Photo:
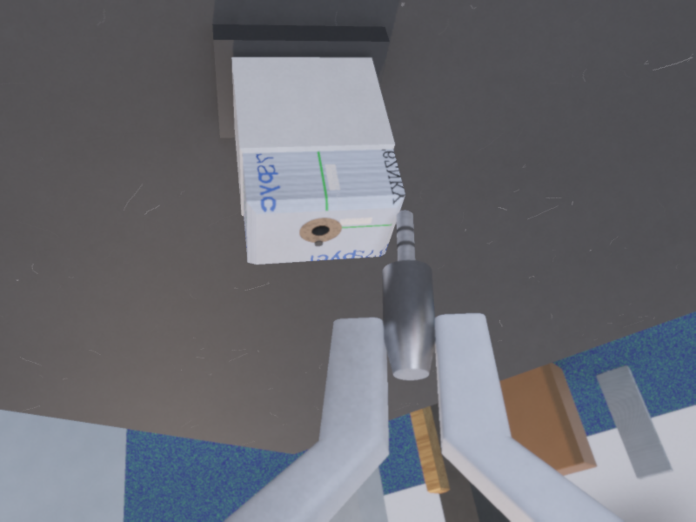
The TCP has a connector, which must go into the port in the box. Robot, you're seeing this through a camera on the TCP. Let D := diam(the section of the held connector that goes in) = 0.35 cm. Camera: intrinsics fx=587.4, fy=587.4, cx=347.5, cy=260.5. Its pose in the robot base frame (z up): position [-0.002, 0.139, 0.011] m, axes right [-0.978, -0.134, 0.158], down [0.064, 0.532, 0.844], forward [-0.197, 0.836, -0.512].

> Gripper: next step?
Swing the connector's back end 10.0 degrees to the right, pivoting on its tip. Move the connector 18 mm to the left and 5 mm further from the camera. Then slide it straight in.
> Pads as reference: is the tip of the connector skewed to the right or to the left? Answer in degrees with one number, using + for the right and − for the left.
0.0
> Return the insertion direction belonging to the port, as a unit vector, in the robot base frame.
[0.00, 0.00, -1.00]
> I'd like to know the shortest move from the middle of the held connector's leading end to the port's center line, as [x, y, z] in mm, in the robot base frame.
[16.4, 9.3, 0.0]
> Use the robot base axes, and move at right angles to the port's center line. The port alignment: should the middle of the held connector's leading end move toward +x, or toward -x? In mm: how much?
+x, 16 mm
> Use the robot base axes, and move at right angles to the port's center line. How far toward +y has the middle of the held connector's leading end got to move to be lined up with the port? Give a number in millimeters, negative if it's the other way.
9
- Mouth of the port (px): (320, 230)
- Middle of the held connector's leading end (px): (404, 213)
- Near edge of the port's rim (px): (318, 225)
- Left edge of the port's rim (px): (311, 232)
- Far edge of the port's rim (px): (322, 235)
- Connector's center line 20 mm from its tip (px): (408, 299)
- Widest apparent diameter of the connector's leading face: 12 px
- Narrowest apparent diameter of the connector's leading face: 7 px
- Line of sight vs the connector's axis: 55.7 degrees
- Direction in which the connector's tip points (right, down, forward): [0.01, -0.87, 0.50]
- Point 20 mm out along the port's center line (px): (333, 311)
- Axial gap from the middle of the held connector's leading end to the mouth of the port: 3 mm
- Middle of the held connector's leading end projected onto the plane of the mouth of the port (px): (401, 201)
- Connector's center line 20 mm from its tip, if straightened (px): (426, 297)
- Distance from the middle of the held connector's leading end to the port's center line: 19 mm
